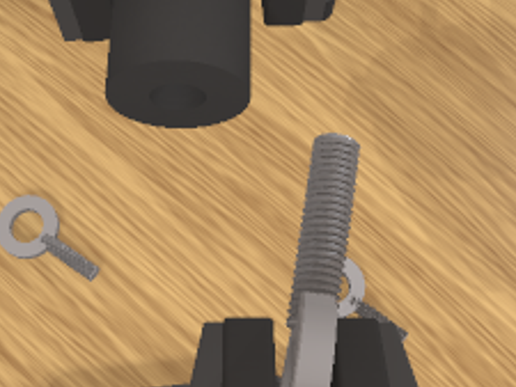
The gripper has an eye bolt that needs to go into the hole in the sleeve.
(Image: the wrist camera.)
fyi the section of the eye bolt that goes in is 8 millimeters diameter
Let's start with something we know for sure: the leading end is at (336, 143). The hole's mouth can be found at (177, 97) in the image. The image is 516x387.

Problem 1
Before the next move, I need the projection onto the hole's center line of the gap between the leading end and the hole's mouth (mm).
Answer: 0.7 mm

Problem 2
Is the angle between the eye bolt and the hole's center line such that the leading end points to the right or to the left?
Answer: Right

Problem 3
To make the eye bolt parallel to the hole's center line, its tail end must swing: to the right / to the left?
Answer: Right

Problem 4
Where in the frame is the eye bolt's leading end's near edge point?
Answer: (339, 133)

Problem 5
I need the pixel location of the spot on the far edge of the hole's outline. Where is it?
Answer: (180, 110)

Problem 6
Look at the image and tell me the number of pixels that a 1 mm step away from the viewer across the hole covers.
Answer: 3.3

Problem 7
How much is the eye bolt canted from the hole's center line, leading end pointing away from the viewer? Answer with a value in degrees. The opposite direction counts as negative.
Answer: 1

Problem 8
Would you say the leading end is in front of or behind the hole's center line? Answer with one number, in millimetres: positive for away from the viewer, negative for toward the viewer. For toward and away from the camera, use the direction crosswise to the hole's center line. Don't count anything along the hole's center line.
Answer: 14.9

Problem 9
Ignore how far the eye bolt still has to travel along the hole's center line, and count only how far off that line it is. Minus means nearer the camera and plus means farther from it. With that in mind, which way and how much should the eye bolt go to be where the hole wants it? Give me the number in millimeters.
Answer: -14.9 mm

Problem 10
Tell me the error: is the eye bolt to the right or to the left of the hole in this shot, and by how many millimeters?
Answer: To the right, 24.4 millimeters

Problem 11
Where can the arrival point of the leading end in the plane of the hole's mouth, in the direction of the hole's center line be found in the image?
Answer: (336, 139)

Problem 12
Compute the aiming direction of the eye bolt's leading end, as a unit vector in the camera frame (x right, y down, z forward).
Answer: [0.16, -0.97, 0.18]
